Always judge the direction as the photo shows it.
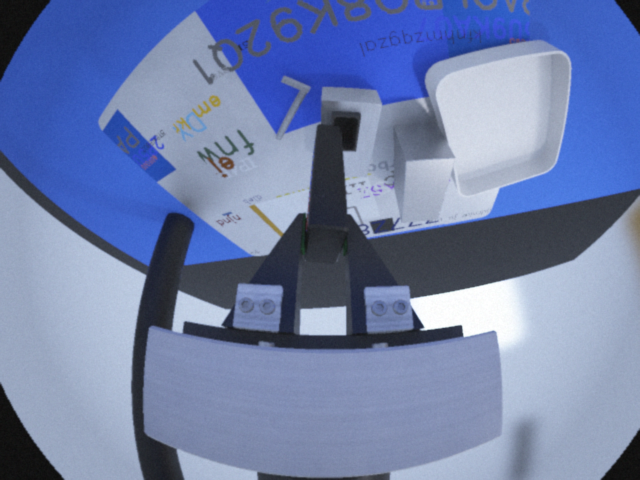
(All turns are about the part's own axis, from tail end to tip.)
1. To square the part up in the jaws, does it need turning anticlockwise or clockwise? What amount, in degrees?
7° anticlockwise
